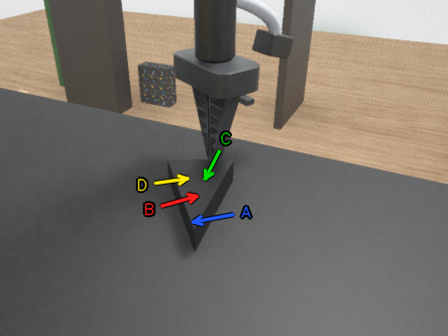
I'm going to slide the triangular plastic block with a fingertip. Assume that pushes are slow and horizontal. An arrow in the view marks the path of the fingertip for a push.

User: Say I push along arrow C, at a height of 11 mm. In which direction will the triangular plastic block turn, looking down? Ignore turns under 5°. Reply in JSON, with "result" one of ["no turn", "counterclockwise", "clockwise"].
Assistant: {"result": "no turn"}
